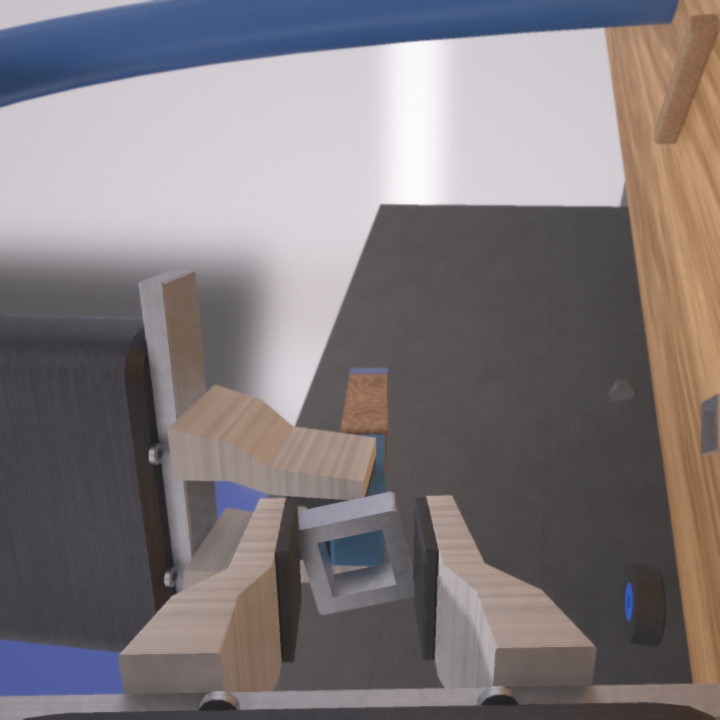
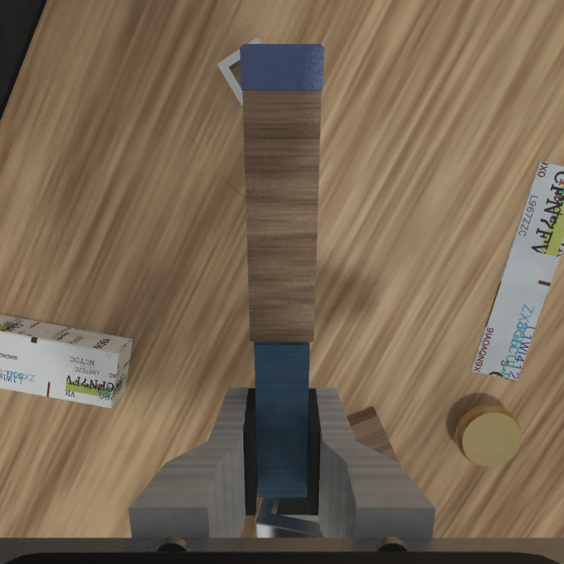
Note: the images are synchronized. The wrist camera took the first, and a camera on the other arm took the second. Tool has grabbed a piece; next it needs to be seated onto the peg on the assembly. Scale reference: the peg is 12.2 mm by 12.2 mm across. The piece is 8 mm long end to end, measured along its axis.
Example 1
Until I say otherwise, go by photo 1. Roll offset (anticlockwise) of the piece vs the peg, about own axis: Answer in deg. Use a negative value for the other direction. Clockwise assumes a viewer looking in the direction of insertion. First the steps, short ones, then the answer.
Across its leading end, its midline runs from (309, 552) to (404, 532)
Matched to the peg, that would run from (308, 543) to (405, 541)
So it's rolled about 12° anticlockwise
Answer: 12
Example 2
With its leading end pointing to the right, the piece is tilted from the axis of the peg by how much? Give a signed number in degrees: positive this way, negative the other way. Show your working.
Leading end at (356, 542)
10 mm back along its center line: (357, 571)
If it were straight, that would be at (354, 572)
The difference has a component of 2.6 px to the right
At about 5.1 px/mm, that's 2.6 / 5.1 = 0.5 mm
Its back end leans asin(0.5 / 10) = 3° that way, so its leading end points to the left
Answer: -3
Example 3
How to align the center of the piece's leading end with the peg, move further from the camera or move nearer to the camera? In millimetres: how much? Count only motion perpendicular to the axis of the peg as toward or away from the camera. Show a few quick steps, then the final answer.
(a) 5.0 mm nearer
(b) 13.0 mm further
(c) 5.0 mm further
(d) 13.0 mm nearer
Photo 1: leading end at (356, 542), peg at (357, 545)
Photo 2: leading end at (300, 497), peg at (282, 481)
Let g be the gap along the axis, d the offset away from photo 1's camera, and s the offset to the right in photo 1
s ≈ -0.2 mm
In photo 1 it looks -0.7 mm out along the axis: 0.57 g + 0.82 d = -0.7
In photo 2 it looks 5.0 mm across the axis (right is positive): -1.0 d - 0.07 s = 5.0
Solving: g = 5.9 mm, d = -5.0 mm
Answer: c
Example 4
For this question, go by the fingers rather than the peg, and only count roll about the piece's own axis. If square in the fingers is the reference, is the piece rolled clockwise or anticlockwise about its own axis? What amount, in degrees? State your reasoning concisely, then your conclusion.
Across its leading end, its midline runs from (309, 552) to (404, 532)
Square in the fingers, that would run from (308, 543) to (405, 541)
So it's rolled about 12° anticlockwise
Answer: 12° anticlockwise
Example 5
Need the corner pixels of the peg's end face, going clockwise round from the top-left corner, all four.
(334, 525), (380, 526), (380, 565), (335, 565)
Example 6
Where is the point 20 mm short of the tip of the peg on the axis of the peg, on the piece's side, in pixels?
(352, 607)
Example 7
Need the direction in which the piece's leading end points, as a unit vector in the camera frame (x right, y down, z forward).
[-0.01, -0.30, 0.95]
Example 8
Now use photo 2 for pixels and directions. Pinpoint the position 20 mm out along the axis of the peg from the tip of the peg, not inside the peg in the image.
(282, 533)
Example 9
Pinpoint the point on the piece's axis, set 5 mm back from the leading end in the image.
(299, 509)
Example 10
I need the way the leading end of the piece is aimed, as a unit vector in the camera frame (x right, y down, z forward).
[0.00, -0.89, -0.45]
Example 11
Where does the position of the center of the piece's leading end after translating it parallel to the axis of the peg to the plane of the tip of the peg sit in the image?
(300, 480)
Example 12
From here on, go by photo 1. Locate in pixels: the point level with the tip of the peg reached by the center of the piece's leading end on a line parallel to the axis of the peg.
(358, 526)
